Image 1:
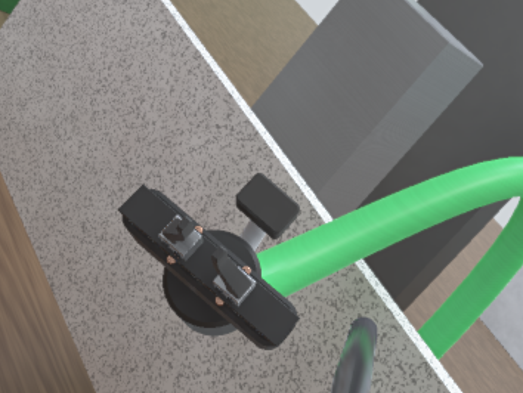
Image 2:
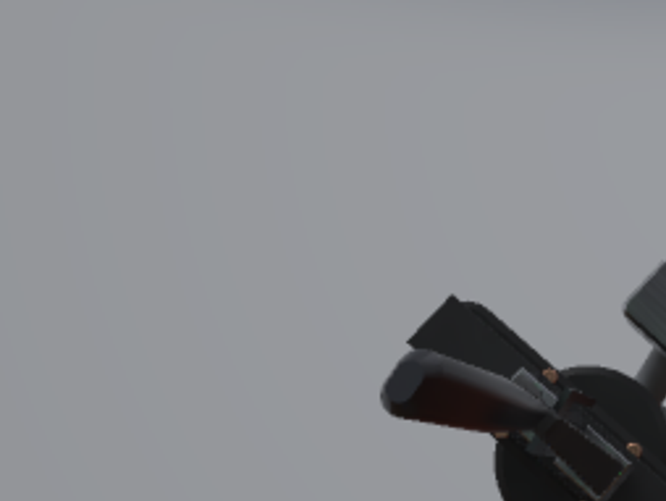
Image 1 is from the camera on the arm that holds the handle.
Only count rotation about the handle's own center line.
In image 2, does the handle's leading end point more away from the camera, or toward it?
Toward

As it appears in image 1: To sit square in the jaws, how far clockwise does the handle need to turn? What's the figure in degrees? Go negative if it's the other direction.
-8.5
